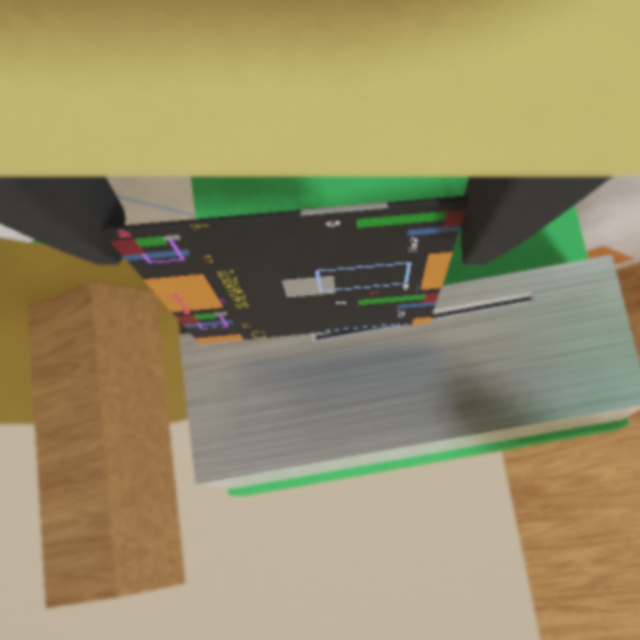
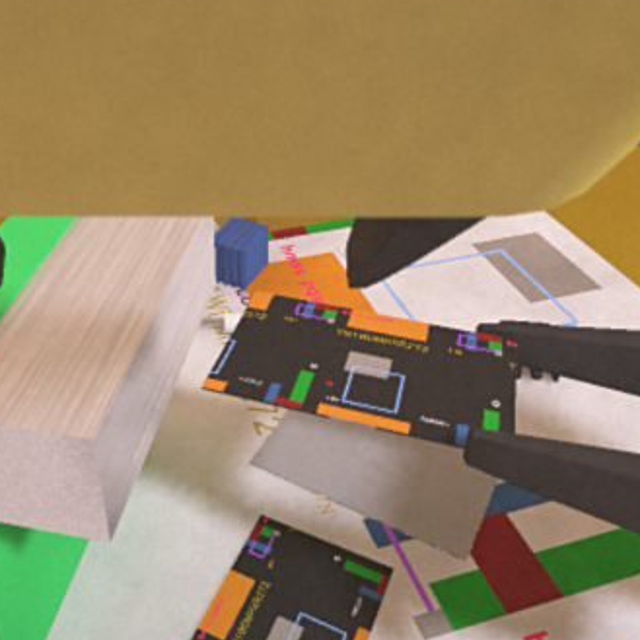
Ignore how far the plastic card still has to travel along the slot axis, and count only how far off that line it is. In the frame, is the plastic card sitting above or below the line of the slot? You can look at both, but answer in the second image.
Above
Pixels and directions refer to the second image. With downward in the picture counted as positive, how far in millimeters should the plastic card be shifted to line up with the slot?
+18.3 mm
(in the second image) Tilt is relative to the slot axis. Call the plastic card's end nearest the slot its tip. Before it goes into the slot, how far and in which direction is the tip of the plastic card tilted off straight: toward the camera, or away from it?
4.0° away from the camera
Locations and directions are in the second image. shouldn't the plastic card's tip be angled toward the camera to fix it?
yes
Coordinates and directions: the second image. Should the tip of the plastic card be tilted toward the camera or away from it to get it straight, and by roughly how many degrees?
Toward the camera, 4.0°
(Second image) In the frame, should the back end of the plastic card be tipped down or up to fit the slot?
up
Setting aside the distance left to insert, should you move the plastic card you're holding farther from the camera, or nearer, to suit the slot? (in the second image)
Nearer
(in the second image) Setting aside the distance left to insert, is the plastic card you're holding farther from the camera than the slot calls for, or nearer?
Farther
